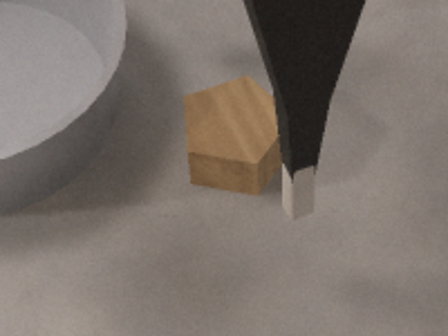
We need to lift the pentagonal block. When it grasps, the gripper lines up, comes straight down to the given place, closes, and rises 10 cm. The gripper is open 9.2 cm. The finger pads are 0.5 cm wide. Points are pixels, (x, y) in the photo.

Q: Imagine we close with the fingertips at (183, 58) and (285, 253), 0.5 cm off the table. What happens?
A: It's held firmly, and lifts cleanly.
